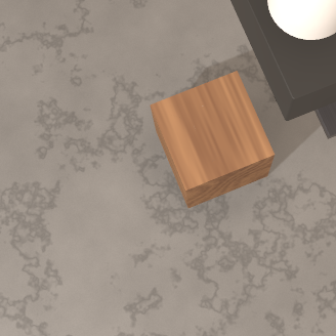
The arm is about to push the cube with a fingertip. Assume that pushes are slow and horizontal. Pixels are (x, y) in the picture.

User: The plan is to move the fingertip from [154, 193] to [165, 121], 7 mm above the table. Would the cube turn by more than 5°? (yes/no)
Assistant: yes
